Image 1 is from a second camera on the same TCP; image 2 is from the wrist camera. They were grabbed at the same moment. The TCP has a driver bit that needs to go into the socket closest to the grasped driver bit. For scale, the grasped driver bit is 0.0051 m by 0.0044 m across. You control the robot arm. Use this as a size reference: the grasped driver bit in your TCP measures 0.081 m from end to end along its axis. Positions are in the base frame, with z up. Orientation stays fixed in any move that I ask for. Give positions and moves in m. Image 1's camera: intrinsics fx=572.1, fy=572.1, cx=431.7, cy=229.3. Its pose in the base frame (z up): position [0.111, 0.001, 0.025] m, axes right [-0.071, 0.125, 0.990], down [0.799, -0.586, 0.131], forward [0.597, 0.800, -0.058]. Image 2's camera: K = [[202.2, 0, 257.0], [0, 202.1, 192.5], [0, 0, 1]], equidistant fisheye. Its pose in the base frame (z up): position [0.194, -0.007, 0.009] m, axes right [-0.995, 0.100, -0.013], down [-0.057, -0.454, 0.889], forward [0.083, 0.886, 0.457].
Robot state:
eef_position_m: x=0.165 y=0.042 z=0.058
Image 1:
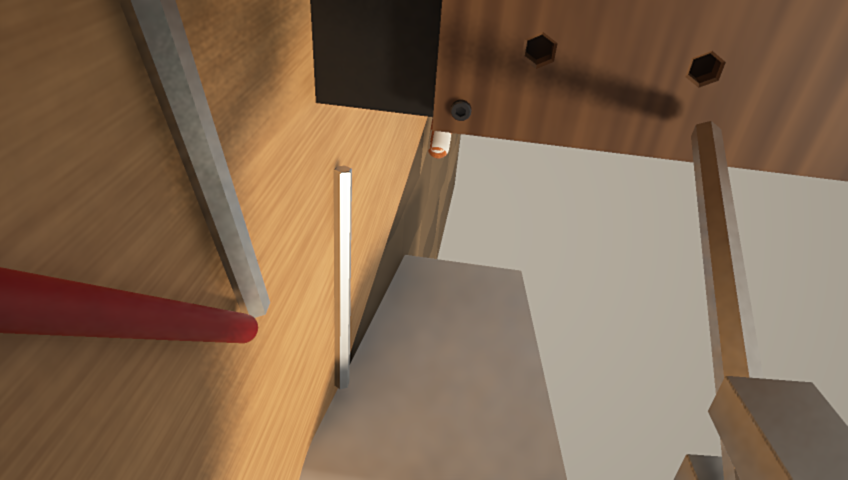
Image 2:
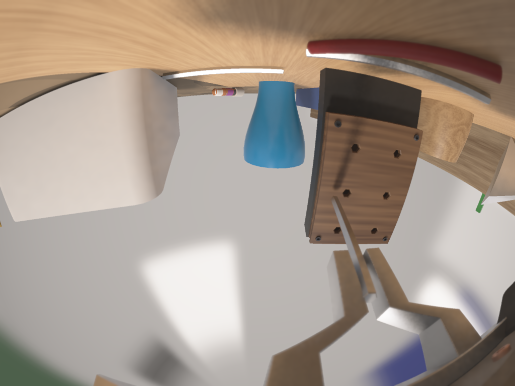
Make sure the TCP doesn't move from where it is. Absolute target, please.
x=0.165 y=0.042 z=0.058
